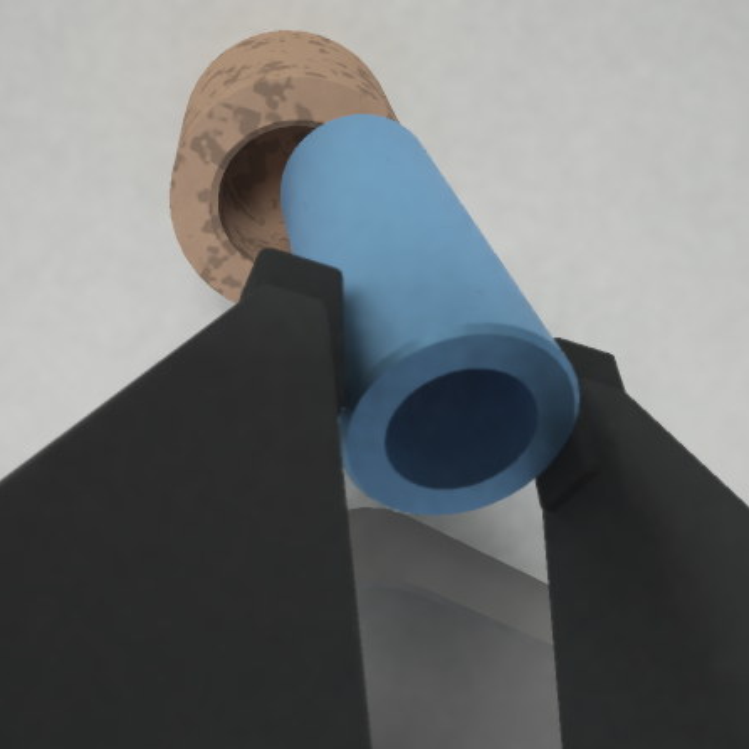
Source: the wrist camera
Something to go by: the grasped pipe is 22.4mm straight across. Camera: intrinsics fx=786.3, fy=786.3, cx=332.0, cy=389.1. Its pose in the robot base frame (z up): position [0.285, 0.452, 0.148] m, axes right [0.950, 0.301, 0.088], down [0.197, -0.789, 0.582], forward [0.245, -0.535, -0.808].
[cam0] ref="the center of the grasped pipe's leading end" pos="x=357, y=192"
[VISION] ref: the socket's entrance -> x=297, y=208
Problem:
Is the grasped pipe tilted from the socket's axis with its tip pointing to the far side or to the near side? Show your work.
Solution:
If it were straight, the grasped pipe would be seen about 23° from end-on
It's seen about 25° from end-on
Its tail end leans 25 - 23 = 2° to the far side, so its tip points to the near side
So: near side
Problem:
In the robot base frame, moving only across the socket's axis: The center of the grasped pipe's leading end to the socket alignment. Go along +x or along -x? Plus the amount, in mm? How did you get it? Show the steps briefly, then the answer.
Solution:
Move right ≈ -9.3 mm, along [0.88, 0.48, 0.00]
Move to the far side ≈ 4.3 mm, along [0.48, -0.88, 0.00]
x: -9.3 × 0.88 + 4.3 × 0.48 = -6.1 mm
So: -x, 6.1 mm
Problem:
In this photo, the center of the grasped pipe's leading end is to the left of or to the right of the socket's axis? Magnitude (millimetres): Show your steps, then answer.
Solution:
Tip at x=357, y=192, socket at x=297, y=208
Gap along the axis ≈ 9.2 mm
Pushed straight in, it lands at x=350, y=169
Its miss has a component of 59.6 px right
Scale that way ≈ 6.43 px/mm
Offset = 59.6 / 6.43 = 9.3 mm
So: right, 9.3 mm
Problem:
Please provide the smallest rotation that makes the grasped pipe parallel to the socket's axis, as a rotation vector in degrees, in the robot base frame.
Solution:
[0, -4, 0]
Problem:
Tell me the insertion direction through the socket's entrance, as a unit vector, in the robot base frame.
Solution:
[0.00, 0.00, -1.00]
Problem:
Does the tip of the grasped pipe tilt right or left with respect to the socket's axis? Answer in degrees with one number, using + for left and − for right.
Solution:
3
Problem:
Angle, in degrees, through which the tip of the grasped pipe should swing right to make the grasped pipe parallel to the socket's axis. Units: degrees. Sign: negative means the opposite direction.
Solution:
3
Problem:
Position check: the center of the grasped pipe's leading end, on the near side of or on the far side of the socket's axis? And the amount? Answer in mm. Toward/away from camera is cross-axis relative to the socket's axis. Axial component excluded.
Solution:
near side, 4.3 mm
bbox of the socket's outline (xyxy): [218, 129, 376, 278]
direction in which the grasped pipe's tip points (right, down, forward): [-0.15, -0.60, 0.79]
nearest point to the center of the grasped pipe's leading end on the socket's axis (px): x=301, y=233
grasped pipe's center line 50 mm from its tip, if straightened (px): x=418, y=396
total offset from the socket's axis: 10.2 mm
